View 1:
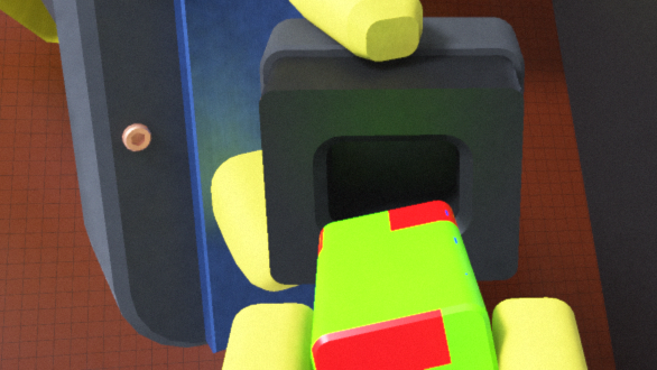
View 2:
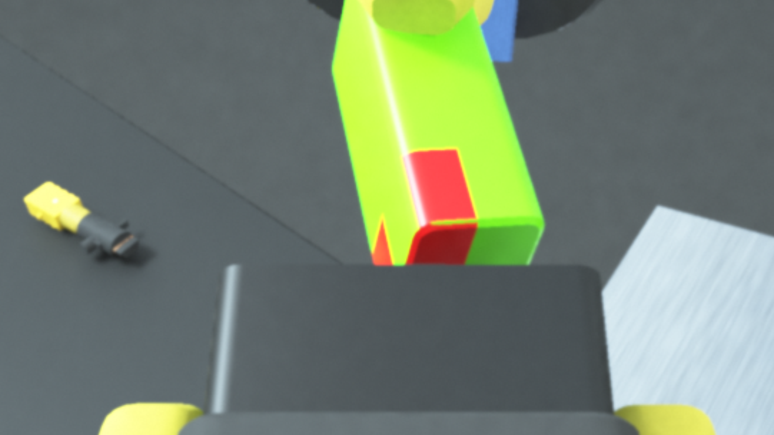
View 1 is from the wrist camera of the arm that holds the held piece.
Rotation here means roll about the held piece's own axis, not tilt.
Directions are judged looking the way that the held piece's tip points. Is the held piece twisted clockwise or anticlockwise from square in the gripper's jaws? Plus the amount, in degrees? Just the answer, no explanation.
Anticlockwise, 10.5°

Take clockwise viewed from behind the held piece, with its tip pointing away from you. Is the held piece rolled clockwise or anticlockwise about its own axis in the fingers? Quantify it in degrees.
Anticlockwise, 10.5°

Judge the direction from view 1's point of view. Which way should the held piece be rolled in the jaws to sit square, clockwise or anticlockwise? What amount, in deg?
Clockwise, 10.5°
